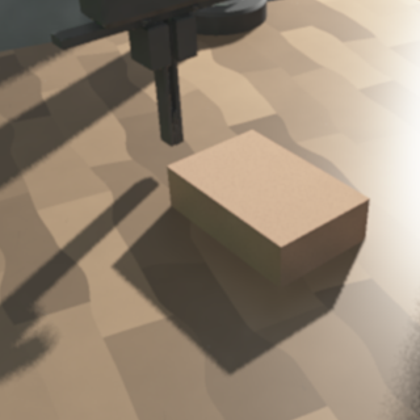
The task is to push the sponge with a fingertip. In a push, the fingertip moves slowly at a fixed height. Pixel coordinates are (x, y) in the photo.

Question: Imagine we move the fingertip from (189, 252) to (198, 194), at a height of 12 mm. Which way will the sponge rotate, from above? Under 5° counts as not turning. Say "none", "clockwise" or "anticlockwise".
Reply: clockwise
